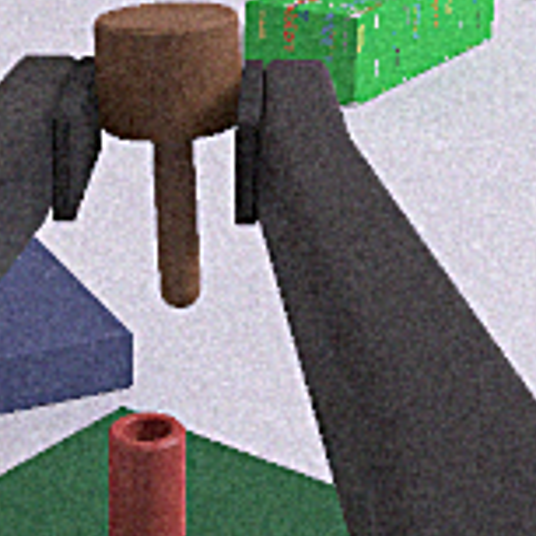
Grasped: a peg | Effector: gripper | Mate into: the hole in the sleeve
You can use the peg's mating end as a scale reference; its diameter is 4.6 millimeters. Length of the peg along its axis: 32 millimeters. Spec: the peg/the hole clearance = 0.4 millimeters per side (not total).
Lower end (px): (181, 307)
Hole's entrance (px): (146, 428)
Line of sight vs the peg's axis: 69°
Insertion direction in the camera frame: [-0.02, 0.99, 0.13]
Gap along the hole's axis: 14 mm
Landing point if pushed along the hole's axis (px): (180, 425)
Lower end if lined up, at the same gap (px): (147, 309)

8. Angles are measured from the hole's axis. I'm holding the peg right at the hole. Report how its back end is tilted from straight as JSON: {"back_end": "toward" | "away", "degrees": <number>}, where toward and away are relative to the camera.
{"back_end": "away", "degrees": 2}

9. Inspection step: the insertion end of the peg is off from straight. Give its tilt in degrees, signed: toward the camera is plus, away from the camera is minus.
2°

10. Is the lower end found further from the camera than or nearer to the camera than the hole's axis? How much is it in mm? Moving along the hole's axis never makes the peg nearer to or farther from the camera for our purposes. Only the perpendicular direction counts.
1 mm further

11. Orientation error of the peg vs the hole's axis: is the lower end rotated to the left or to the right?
Right

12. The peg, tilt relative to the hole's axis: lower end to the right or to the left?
Right
